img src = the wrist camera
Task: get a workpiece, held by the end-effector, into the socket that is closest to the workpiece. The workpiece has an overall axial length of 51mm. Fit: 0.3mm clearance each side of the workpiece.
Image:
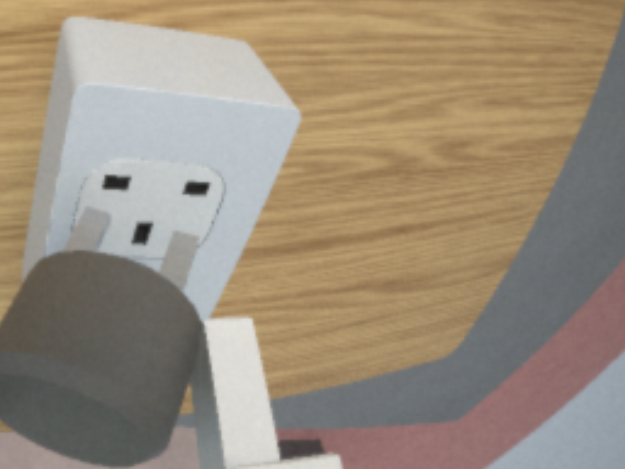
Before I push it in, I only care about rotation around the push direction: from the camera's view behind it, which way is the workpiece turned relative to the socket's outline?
Counterclockwise

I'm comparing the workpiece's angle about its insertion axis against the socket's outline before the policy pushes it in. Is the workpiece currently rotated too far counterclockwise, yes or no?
Yes.

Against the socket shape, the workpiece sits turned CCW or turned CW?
CCW

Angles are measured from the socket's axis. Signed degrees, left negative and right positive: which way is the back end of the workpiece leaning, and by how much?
-27°

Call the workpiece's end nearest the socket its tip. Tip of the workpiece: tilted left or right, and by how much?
Right by 27°

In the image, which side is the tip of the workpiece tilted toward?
Right

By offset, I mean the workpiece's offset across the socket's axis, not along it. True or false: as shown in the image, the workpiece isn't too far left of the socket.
False
